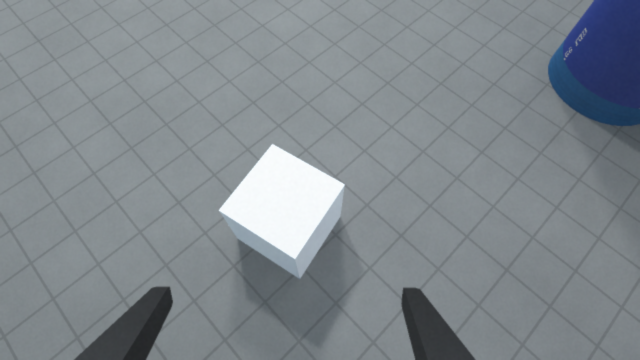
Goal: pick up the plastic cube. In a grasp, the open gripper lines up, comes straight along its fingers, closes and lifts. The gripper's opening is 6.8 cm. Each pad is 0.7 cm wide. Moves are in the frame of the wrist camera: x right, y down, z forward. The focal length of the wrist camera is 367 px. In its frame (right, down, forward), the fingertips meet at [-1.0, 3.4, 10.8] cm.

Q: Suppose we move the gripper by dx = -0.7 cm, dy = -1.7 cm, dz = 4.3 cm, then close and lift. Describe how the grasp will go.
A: It's held firmly, and lifts cleanly.

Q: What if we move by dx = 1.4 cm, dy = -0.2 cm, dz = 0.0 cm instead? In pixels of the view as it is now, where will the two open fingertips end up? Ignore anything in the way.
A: [219, 287] and [450, 288]

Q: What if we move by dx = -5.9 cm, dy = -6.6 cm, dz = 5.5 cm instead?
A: [88, 108] and [240, 108]
